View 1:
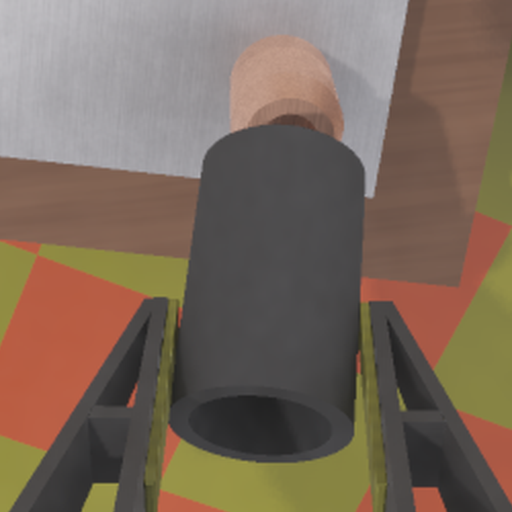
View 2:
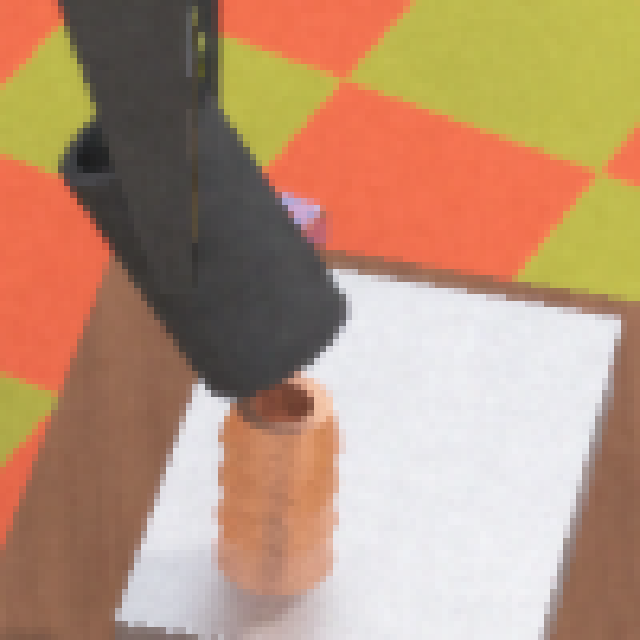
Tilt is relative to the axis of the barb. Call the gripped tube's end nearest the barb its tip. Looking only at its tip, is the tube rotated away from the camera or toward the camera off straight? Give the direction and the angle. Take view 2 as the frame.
Toward the camera, 9°

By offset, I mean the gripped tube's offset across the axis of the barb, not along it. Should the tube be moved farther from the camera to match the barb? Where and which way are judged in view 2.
No

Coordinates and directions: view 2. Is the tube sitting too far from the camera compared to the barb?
Yes

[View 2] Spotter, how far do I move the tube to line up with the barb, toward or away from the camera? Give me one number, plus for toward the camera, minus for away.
+1.1 mm

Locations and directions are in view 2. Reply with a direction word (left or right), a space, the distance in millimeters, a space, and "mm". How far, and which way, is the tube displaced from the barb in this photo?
left 1.1 mm

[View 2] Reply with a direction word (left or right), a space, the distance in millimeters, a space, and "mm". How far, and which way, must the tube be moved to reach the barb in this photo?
right 1.1 mm

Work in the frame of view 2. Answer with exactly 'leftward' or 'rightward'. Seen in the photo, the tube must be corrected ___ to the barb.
rightward

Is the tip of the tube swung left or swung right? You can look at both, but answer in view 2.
It's swung right.
